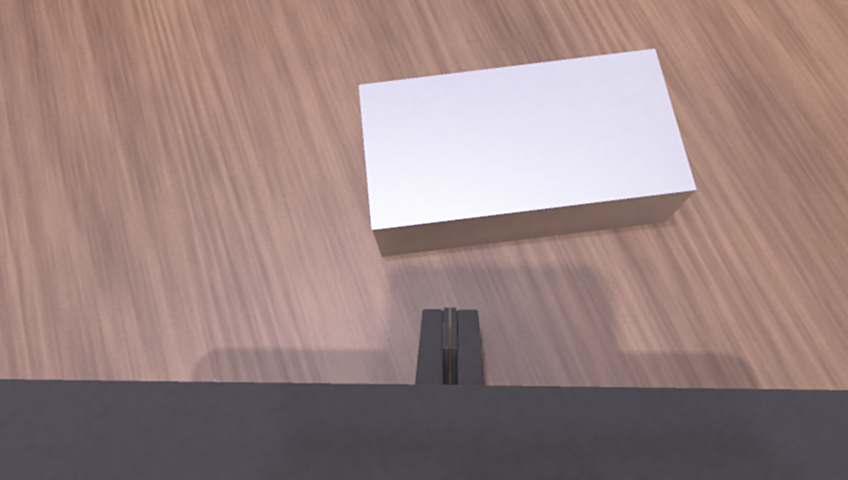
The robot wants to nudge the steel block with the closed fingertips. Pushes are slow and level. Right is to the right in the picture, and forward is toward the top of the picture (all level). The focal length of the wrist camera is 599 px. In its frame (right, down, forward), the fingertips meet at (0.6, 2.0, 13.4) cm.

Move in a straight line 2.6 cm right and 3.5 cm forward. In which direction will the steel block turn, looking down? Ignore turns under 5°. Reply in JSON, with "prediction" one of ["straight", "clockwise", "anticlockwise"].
{"prediction": "anticlockwise"}
